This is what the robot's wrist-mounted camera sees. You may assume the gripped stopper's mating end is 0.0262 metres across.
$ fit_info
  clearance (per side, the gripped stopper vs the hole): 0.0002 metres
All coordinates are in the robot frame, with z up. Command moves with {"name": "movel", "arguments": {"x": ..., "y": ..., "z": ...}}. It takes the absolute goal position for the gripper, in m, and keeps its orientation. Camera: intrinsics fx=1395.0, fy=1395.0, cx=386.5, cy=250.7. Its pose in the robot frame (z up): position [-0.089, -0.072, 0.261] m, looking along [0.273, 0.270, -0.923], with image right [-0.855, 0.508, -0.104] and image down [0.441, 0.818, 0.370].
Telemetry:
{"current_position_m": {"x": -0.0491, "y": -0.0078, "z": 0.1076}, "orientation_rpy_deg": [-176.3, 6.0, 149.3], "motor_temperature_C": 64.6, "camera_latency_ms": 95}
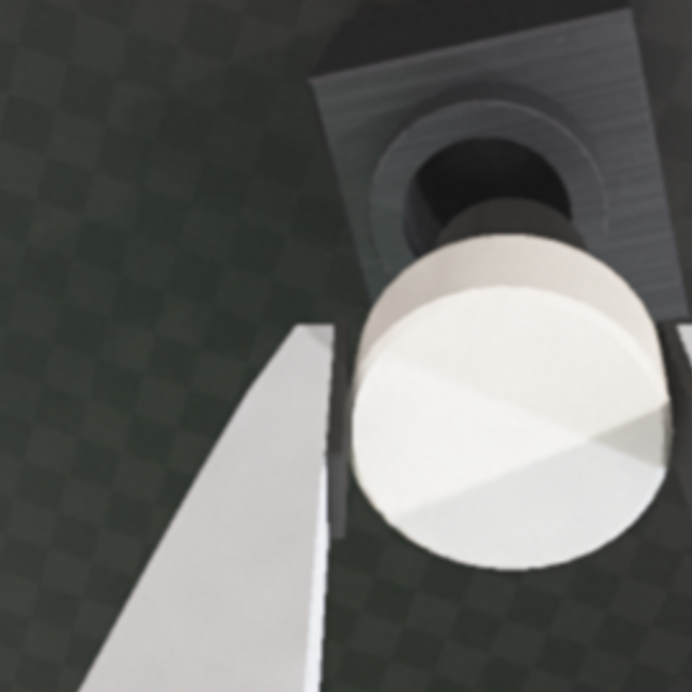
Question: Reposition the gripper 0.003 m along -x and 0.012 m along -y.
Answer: {"name": "movel", "arguments": {"x": -0.0521, "y": -0.0198, "z": 0.1076}}
